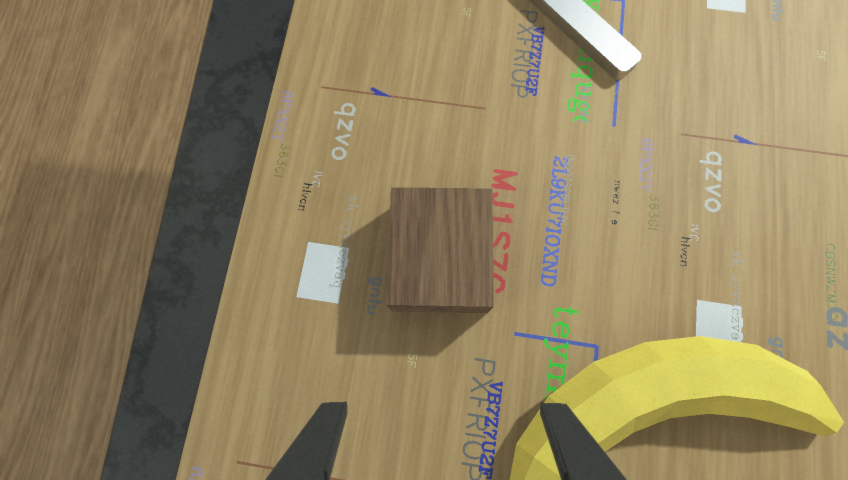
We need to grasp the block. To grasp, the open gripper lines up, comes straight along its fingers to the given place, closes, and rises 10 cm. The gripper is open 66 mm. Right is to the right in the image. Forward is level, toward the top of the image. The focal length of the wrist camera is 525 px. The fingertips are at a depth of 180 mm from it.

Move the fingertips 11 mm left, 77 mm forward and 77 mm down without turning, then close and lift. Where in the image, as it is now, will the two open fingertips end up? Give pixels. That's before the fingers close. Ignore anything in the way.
[355, 241] and [481, 241]

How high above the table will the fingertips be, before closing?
9 mm

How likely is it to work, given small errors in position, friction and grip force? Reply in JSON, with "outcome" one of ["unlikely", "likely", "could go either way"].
{"outcome": "unlikely"}

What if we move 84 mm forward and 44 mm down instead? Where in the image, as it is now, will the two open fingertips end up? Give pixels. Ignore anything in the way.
[369, 210] and [511, 209]

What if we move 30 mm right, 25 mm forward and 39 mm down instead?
[434, 339] and [589, 339]

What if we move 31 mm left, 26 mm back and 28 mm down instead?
[276, 472] and [447, 473]

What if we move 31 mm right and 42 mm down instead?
[437, 399] and [595, 399]

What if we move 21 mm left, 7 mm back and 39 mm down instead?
[312, 417] and [471, 418]

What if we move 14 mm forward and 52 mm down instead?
[367, 366] and [515, 366]
